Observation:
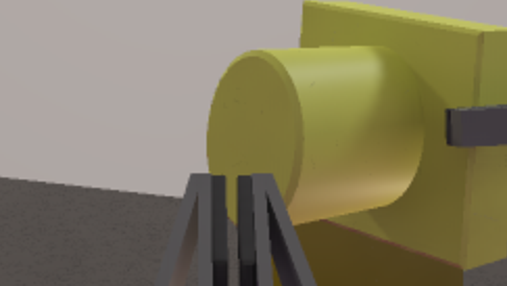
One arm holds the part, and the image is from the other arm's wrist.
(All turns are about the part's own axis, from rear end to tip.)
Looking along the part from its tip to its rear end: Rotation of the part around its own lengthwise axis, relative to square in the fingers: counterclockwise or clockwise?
clockwise

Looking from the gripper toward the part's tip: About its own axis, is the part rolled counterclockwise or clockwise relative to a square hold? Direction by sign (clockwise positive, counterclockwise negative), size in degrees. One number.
-8

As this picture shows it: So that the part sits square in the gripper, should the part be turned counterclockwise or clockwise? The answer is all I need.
counterclockwise
